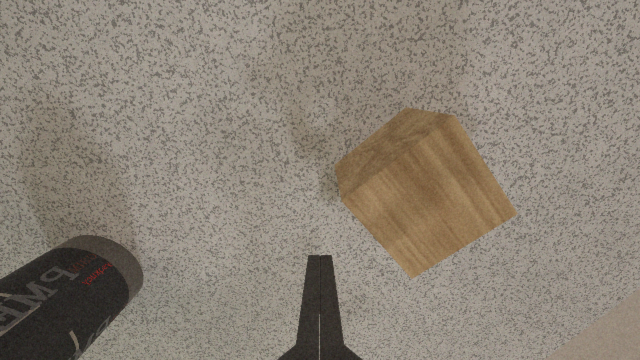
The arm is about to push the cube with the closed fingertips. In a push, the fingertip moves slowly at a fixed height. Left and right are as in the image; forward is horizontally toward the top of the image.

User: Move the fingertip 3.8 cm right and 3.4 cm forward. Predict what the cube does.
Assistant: It slides along with almost no turn.

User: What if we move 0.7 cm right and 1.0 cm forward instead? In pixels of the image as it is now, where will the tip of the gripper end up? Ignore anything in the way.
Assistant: [334, 248]

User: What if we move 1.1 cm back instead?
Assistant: [319, 280]

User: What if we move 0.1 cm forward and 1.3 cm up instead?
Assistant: [319, 280]
